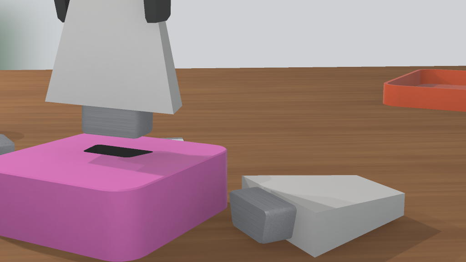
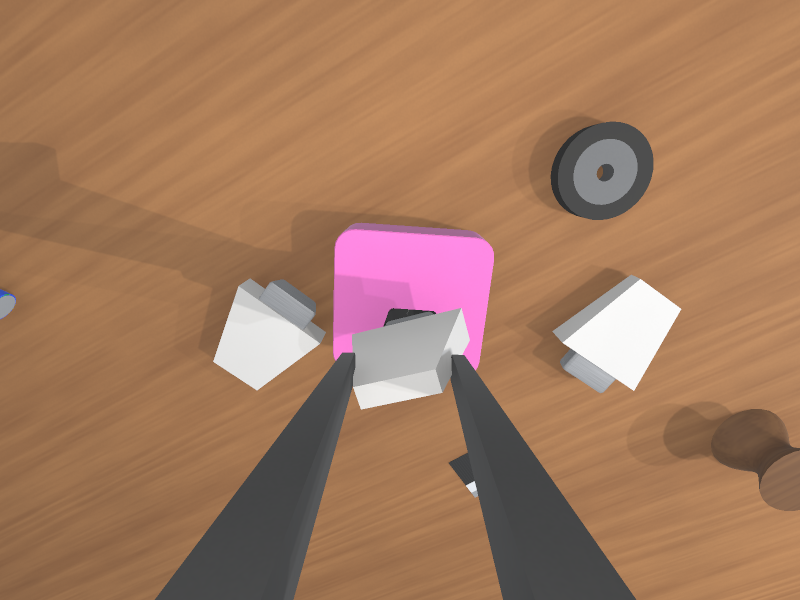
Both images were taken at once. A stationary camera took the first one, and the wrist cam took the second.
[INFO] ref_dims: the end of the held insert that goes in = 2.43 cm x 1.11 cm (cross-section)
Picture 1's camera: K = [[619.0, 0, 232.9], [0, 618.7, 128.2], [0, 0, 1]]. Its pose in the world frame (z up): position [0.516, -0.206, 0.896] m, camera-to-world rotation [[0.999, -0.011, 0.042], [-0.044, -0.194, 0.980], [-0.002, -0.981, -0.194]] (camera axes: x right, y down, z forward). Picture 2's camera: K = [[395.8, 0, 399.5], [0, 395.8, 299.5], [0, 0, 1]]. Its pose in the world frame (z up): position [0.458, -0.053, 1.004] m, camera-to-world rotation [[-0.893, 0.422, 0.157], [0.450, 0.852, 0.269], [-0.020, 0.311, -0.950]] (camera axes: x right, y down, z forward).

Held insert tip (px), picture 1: (114, 132)
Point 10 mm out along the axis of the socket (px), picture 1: (114, 122)
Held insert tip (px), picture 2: (412, 328)
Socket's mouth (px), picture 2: (411, 322)
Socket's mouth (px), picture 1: (115, 151)
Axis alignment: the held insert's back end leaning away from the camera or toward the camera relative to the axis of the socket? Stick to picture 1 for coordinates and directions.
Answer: Toward
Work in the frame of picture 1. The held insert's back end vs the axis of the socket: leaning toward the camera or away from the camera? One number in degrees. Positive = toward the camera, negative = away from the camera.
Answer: 5
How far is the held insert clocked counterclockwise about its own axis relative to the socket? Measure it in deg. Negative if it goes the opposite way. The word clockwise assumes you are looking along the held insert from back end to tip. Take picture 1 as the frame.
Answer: 20
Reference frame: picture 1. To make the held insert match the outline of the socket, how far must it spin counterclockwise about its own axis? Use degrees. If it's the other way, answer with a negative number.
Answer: -20
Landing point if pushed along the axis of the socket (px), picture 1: (115, 151)
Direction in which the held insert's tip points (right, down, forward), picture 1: [-0.07, 0.96, 0.26]
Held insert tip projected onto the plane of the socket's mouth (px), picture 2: (412, 322)
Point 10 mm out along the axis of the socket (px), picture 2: (412, 331)
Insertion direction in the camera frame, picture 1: [0.00, 0.98, 0.19]
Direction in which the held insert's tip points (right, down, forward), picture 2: [0.11, -0.27, 0.95]
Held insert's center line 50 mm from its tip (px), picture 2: (397, 387)
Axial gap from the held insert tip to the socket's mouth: 7 mm
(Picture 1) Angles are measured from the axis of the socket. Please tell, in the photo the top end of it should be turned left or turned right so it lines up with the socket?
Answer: left
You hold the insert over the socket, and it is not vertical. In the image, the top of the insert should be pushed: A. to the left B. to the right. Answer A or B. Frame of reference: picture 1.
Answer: A
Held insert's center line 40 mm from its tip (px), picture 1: (116, 13)
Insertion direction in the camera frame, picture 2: [0.02, -0.31, 0.95]
